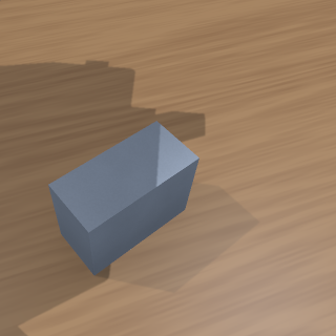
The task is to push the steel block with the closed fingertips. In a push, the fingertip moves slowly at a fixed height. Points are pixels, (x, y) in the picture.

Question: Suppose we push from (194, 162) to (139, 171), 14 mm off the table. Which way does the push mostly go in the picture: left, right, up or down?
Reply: left

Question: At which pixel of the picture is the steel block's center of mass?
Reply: (125, 198)

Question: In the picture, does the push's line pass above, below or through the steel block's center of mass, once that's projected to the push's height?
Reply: Above it

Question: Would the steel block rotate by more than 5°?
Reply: Yes
